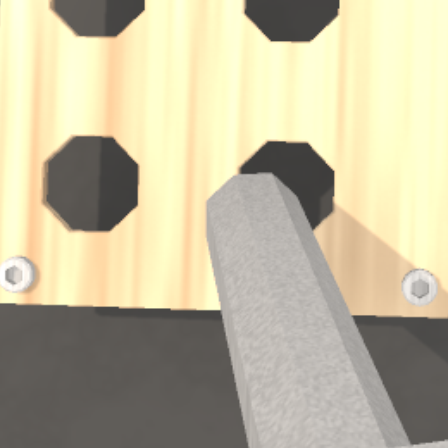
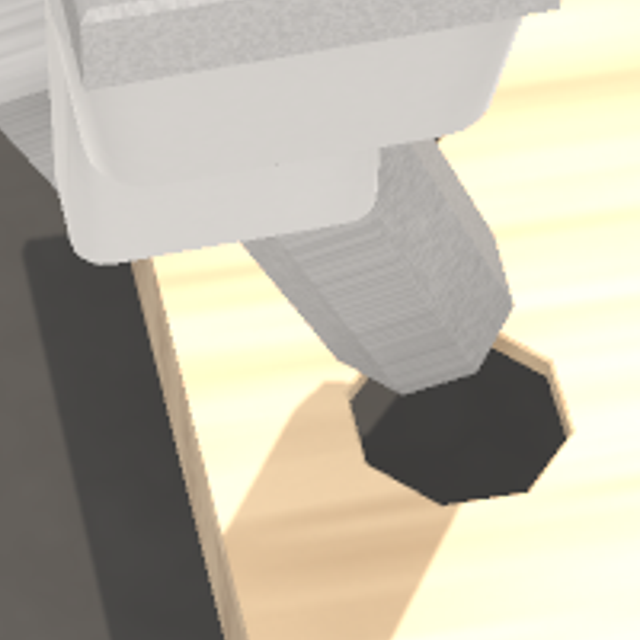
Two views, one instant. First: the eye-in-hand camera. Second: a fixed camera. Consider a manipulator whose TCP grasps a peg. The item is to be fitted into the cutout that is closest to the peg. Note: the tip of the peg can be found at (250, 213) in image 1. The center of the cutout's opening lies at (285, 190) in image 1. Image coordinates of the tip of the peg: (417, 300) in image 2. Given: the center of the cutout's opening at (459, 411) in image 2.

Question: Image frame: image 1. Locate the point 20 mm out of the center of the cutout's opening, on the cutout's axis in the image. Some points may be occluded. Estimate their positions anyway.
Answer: (273, 202)
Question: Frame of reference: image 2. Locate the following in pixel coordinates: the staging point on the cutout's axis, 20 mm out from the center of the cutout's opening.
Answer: (479, 266)
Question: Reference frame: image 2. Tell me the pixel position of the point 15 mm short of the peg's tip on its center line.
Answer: (381, 250)
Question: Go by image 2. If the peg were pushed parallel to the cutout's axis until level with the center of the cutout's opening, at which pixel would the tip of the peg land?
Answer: (409, 370)
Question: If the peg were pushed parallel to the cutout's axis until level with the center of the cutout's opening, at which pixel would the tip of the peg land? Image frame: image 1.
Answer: (258, 206)
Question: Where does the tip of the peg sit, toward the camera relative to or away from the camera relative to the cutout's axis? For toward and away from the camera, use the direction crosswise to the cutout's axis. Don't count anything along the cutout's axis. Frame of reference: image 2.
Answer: away
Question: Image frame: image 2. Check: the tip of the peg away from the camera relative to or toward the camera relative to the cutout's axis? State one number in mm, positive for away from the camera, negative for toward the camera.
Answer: 4
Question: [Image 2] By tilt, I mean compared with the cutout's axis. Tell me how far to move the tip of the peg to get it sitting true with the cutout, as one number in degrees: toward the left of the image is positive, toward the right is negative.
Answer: 13°
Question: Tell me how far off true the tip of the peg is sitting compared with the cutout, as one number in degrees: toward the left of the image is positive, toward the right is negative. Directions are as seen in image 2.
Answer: -13°
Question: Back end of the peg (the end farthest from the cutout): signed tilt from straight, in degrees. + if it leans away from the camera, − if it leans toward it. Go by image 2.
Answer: -23°
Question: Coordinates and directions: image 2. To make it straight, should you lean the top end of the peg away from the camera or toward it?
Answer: away
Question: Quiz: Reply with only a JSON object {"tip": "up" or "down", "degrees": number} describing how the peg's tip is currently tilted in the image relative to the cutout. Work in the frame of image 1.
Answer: {"tip": "up", "degrees": 20}
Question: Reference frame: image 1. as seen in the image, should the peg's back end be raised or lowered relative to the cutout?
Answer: it should be raised.
